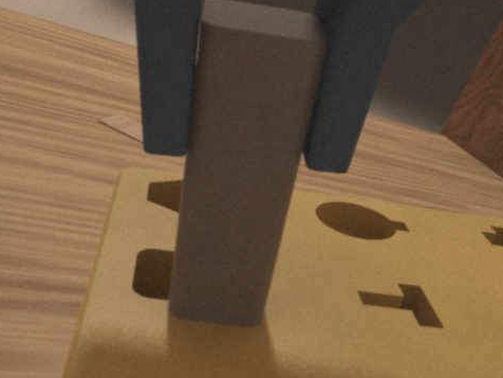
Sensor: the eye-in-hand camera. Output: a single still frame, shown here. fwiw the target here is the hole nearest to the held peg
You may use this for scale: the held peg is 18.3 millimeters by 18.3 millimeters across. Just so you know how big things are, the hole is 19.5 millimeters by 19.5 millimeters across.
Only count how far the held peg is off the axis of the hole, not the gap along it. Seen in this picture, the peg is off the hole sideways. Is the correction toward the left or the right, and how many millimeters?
Toward the left, 7.5 mm
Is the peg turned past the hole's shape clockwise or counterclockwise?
clockwise
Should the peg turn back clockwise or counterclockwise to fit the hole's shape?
counterclockwise
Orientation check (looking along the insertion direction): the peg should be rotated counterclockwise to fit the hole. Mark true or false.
True
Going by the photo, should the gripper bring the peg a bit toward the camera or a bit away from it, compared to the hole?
A bit away from the camera, 6.1 mm.
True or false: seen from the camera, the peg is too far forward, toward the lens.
True
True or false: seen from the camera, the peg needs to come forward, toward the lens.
False
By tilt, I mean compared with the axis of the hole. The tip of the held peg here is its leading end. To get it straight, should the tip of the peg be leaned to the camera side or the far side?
Lean it 4° to the camera side.
